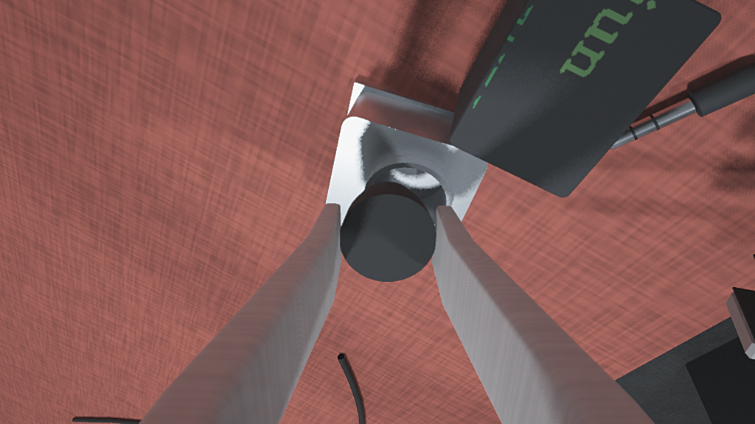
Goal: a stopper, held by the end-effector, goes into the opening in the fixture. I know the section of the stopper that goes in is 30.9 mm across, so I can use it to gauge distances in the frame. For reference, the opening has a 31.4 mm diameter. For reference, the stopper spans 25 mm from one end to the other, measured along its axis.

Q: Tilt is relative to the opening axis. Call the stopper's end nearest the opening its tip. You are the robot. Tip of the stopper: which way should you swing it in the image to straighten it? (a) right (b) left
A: a
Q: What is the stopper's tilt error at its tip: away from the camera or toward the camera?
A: The tip is off by 14.6° away from the camera.
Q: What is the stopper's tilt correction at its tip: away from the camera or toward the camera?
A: The tip needs 14.6° toward the camera.
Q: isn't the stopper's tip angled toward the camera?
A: no
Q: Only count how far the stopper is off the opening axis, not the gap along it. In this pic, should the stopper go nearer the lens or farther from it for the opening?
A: Nearer
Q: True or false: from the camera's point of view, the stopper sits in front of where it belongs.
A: False
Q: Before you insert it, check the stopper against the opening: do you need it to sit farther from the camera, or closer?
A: Closer
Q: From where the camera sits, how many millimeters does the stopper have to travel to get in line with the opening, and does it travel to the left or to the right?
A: 7.1 mm, to the right
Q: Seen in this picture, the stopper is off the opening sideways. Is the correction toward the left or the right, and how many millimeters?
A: Toward the right, 7.1 mm
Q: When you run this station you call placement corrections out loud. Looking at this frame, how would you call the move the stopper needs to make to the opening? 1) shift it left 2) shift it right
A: 2
